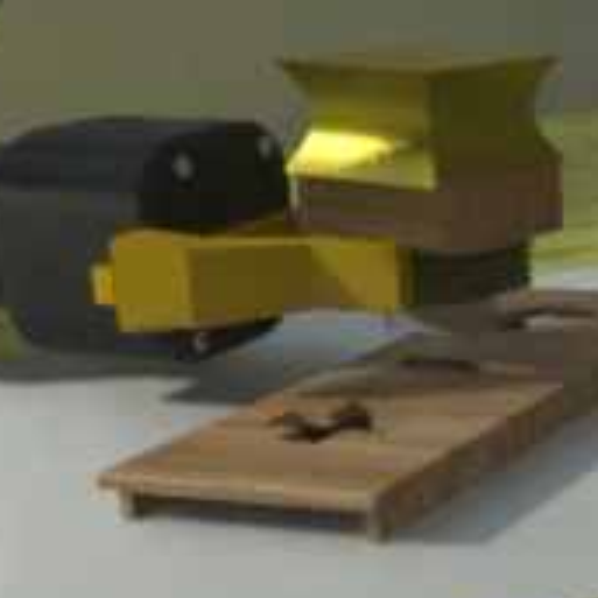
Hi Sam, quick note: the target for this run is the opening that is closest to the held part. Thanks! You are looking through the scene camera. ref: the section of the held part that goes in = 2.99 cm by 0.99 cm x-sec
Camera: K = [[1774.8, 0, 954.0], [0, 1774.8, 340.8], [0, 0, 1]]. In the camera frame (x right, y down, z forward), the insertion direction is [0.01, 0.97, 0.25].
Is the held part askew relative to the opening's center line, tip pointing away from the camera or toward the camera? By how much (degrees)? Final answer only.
Away, 0.6°
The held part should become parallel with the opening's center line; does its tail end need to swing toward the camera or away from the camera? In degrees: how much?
Away, 0.6°
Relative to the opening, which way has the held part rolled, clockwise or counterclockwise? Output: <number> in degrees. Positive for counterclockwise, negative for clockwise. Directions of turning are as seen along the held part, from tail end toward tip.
-12.4
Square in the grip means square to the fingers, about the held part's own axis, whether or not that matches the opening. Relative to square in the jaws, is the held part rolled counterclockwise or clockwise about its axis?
Clockwise
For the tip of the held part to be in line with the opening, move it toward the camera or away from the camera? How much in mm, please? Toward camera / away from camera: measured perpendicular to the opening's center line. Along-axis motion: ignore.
Can't tell exactly from this view: somewhere between 7.0 mm toward and 8.0 mm away. I'd look again from closer, or from another side.
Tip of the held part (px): (440, 329)
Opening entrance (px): (451, 364)
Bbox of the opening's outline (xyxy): [388, 356, 513, 373]
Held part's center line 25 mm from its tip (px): (433, 233)
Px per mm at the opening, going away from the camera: 1.0
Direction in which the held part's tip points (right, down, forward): [-0.01, 0.97, 0.26]
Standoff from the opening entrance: 9.9 mm
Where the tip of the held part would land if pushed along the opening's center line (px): (443, 366)
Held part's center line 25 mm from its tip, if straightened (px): (431, 233)
